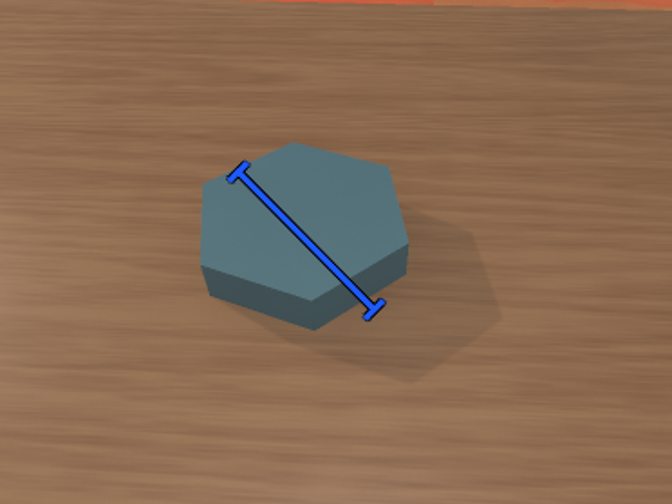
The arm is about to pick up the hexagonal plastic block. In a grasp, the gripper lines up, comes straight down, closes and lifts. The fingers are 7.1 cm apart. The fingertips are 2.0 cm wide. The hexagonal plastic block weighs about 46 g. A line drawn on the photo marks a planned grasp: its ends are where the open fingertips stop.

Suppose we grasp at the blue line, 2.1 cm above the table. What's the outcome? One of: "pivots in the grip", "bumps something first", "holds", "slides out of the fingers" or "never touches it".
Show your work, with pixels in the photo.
Open fingertips: [238, 171] and [374, 309]
Way in: clear.
Between the pads: nothing. They close 0.6 cm short of it.
Answer: never touches it
